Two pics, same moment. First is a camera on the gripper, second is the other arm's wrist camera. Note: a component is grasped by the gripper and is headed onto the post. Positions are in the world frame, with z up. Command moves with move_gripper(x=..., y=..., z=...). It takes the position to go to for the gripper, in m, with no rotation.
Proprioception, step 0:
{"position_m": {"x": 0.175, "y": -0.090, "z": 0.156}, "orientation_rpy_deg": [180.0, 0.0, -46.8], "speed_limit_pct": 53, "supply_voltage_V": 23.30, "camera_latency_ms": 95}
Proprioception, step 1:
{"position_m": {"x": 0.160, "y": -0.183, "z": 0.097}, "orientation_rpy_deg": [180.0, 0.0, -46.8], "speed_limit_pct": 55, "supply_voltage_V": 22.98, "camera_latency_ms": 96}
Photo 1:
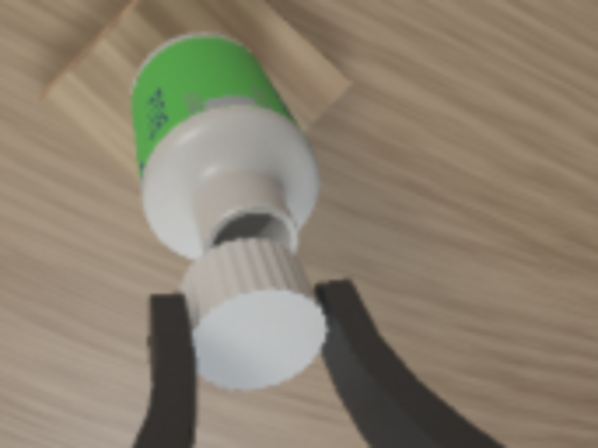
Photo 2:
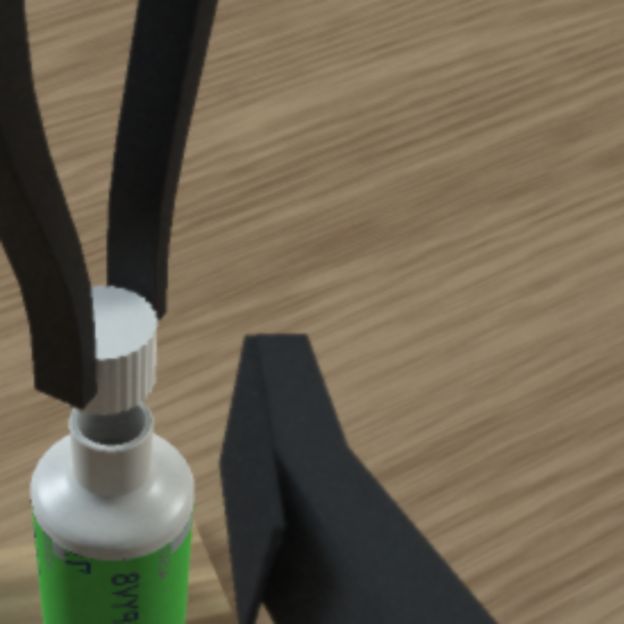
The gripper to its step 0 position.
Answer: move_gripper(x=0.175, y=-0.090, z=0.156)
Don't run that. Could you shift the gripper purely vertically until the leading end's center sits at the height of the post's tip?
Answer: move_gripper(x=0.160, y=-0.183, z=0.089)
